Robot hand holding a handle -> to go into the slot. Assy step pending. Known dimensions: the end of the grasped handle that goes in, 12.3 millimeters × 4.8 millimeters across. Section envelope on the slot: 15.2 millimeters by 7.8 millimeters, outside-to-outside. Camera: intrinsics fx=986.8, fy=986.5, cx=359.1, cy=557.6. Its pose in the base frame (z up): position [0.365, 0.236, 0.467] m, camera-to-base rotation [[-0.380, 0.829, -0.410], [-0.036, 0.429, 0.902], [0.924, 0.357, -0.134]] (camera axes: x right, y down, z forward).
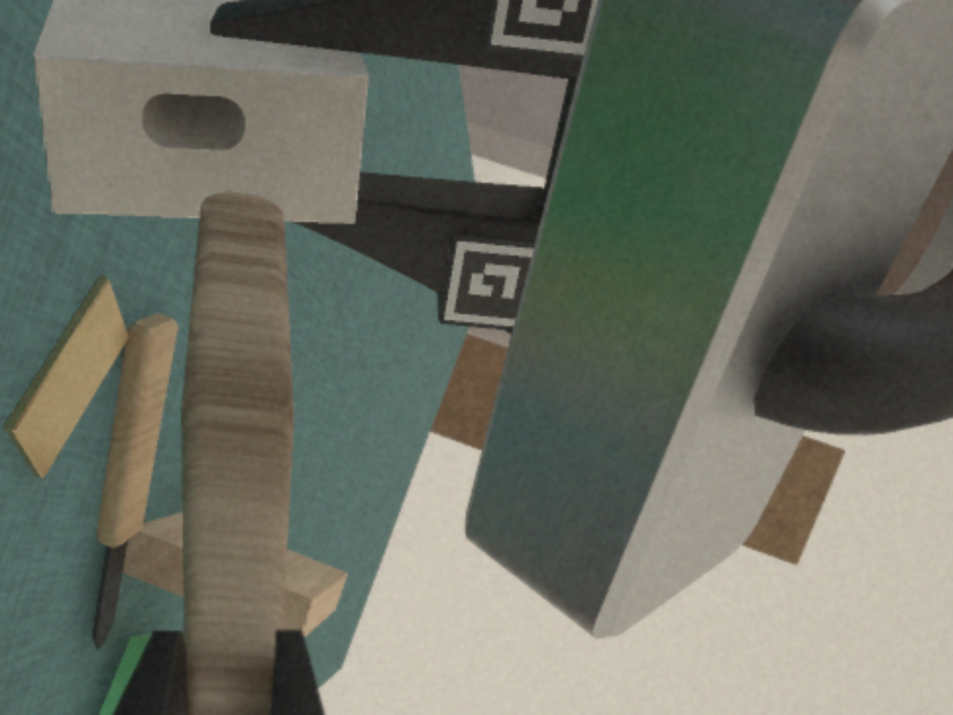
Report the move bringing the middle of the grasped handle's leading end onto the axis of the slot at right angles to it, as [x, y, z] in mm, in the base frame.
[0.0, -8.8, -6.9]
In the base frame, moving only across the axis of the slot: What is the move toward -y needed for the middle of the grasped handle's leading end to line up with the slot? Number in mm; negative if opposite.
9
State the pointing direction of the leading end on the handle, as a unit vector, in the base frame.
[-0.83, 0.37, -0.41]
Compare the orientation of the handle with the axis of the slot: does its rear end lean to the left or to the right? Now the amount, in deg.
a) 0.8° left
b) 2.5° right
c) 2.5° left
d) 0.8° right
c
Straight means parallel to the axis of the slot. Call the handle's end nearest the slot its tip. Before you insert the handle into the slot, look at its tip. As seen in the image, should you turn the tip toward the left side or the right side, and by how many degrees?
The left side, 2.5 degrees
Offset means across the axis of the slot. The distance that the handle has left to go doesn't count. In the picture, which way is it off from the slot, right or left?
right
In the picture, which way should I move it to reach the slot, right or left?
left
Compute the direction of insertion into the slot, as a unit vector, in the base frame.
[-0.82, 0.36, -0.45]
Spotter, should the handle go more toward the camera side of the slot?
Yes
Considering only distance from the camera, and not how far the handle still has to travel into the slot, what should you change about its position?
Move it closer to the camera
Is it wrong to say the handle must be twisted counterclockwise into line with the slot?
No
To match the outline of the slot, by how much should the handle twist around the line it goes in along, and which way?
Anticlockwise, 5.2°.
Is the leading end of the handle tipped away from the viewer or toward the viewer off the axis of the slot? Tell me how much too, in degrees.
away, 0.4°
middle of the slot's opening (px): (194, 122)
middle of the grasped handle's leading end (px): (242, 202)
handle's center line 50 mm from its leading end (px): (238, 389)
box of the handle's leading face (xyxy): [217, 191, 267, 214]
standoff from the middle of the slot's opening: 7 mm
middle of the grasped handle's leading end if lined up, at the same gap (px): (194, 141)
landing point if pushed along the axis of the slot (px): (241, 183)
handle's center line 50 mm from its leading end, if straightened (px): (257, 391)
